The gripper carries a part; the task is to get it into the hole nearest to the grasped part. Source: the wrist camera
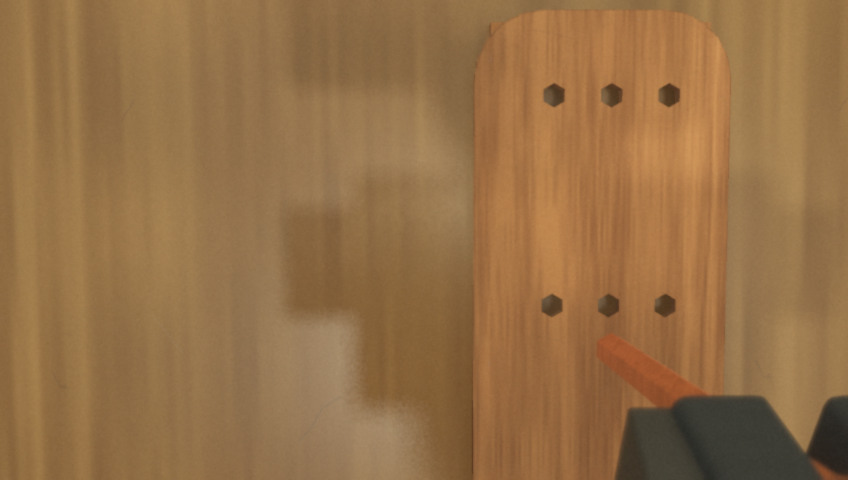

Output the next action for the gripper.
It's lined up and straight, so guide it straight in.
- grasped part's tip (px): [610, 348]
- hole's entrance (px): [551, 305]
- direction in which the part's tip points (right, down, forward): [0.00, -0.05, 1.00]
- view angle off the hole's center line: 15°
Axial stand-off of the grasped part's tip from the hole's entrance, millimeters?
Can't tell exactly when looking along the axis: roughly 31 to 46 mm. A look from the side would settle it.
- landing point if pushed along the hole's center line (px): [551, 305]
